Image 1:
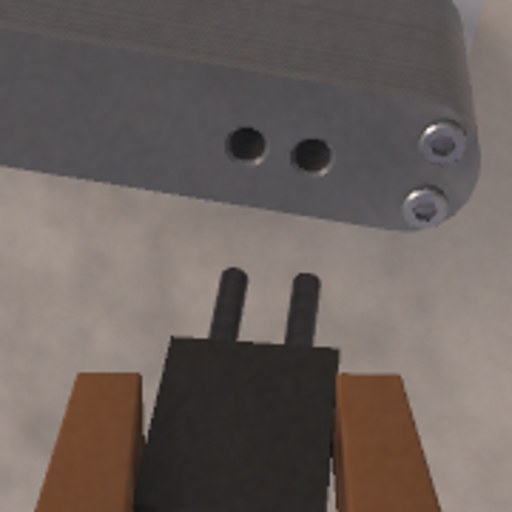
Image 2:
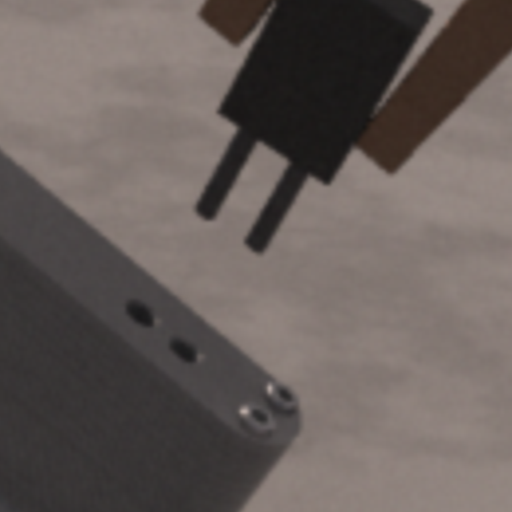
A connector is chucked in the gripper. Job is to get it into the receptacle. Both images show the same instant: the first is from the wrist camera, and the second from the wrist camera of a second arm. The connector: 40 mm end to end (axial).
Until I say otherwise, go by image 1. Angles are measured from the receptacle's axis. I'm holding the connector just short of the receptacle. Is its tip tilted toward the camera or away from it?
Toward the camera.
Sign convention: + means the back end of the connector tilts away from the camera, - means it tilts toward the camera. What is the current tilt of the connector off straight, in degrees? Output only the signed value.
+3
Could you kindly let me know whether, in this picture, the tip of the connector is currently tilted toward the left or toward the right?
The tip is tilted toward the right.
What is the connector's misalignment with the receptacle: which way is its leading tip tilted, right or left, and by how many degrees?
Right, 3 degrees
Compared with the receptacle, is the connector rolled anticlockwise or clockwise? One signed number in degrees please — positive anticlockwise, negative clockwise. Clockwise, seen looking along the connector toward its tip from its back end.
9
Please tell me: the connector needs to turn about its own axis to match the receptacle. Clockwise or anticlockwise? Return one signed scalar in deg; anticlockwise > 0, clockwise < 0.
-9
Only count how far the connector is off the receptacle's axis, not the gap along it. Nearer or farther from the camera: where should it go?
nearer
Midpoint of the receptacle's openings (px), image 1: (279, 152)
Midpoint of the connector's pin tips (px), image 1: (270, 281)
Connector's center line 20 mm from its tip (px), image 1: (250, 401)
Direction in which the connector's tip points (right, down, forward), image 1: [0.11, -0.66, 0.74]
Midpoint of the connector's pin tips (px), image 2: (229, 229)
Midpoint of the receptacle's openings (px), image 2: (164, 331)
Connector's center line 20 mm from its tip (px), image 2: (296, 112)
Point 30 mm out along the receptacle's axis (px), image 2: (268, 173)
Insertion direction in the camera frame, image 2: [-0.54, 0.60, 0.59]
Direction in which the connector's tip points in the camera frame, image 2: [-0.48, 0.60, 0.63]
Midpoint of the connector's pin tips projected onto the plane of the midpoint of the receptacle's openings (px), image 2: (154, 343)
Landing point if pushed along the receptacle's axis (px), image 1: (278, 180)
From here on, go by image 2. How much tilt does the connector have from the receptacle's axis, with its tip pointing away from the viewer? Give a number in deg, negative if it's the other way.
3
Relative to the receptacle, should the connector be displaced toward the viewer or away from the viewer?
Away from the viewer
